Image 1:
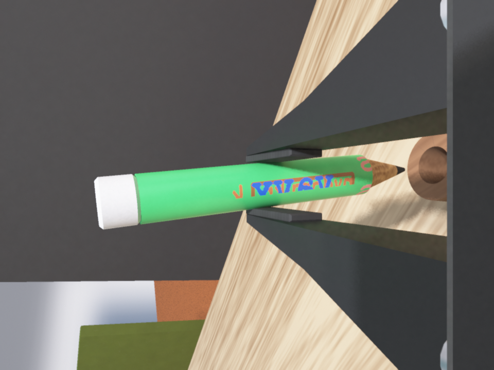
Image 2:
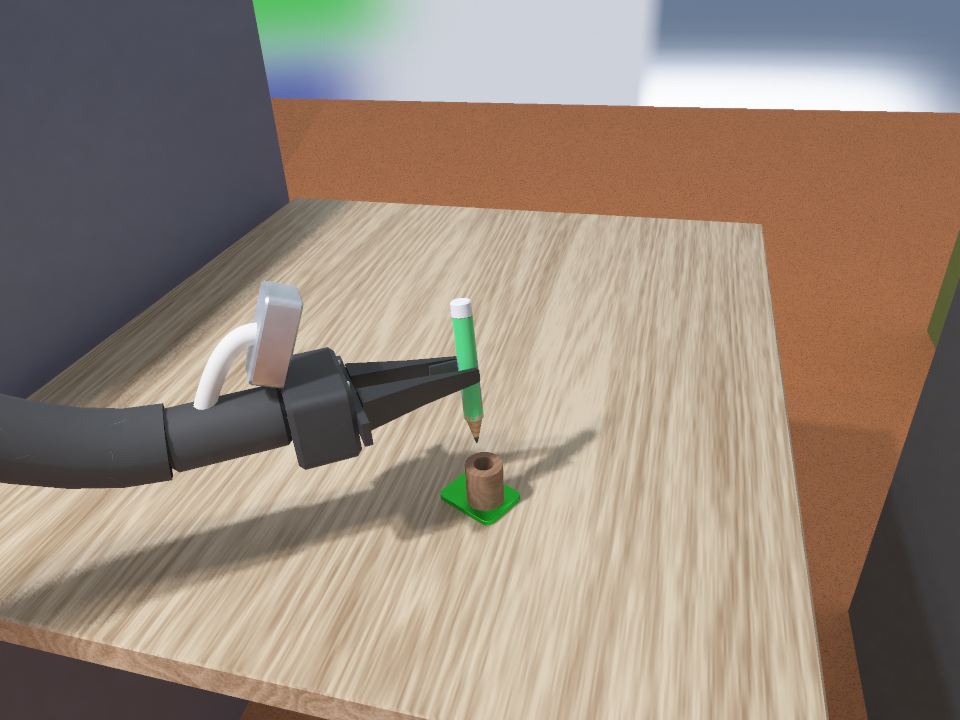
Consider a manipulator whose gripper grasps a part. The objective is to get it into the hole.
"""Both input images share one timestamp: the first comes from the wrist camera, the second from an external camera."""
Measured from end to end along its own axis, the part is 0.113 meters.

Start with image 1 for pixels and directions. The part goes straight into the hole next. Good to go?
Not yet. Tilt the part's tail end 11° up in the image, pivoting on its leading end. Move the part 0.003 m up in the image and 0.004 m away from the camera. Then push it straight in.

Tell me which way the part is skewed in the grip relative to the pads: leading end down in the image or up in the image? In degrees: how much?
6° up

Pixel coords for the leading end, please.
(403, 169)

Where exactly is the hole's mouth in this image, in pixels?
(433, 165)

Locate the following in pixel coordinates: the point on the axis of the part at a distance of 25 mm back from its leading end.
(351, 175)

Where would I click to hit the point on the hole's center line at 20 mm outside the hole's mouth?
(396, 160)

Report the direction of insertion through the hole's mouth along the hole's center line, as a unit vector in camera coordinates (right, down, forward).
[0.93, 0.08, 0.37]

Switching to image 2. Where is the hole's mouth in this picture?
(483, 463)

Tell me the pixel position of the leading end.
(476, 442)

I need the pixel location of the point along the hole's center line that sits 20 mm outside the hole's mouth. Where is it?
(482, 443)

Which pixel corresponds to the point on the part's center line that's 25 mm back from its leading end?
(473, 413)

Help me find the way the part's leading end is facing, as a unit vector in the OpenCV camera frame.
[0.10, 0.92, 0.37]

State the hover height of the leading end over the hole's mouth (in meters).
0.019

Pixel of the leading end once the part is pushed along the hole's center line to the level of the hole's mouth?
(478, 461)

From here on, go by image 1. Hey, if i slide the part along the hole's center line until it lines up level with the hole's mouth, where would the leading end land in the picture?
(439, 174)

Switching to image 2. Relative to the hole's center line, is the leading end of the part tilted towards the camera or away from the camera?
Towards

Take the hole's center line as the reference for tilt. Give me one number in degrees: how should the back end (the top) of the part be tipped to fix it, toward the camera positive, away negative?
+10°
